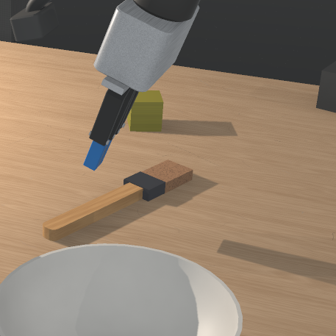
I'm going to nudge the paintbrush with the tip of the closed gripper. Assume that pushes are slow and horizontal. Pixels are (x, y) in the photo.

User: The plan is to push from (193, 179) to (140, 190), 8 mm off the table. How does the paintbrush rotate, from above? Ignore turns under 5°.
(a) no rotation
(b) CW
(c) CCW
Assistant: c
